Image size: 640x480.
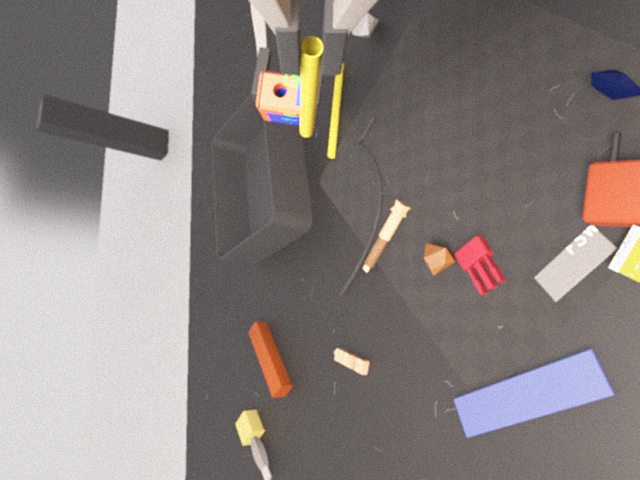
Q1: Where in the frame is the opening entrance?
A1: (280, 90)
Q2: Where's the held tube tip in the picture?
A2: (306, 130)
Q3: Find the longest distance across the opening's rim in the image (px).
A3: 15 px
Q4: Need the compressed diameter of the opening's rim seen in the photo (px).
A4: 15 px
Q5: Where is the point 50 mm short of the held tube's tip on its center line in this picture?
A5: (308, 99)
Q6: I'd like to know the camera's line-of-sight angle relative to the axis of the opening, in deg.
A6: 16°
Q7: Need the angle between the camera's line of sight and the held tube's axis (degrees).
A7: 16°
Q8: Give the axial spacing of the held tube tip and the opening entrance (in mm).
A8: 8.8 mm
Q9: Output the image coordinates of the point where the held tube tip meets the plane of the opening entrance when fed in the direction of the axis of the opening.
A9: (307, 133)
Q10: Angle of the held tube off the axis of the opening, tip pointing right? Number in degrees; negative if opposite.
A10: -3
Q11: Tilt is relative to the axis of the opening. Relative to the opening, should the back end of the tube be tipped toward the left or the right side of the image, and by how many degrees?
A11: Toward the left side, 3 degrees
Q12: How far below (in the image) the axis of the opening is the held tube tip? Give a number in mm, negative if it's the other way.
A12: +24.2
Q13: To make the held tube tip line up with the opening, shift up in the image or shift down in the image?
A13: Up
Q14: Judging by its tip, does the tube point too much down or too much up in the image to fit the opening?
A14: down
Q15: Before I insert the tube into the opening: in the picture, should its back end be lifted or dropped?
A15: Dropped
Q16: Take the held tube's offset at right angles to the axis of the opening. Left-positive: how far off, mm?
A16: -15.5 mm
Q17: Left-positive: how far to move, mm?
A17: 15.5 mm
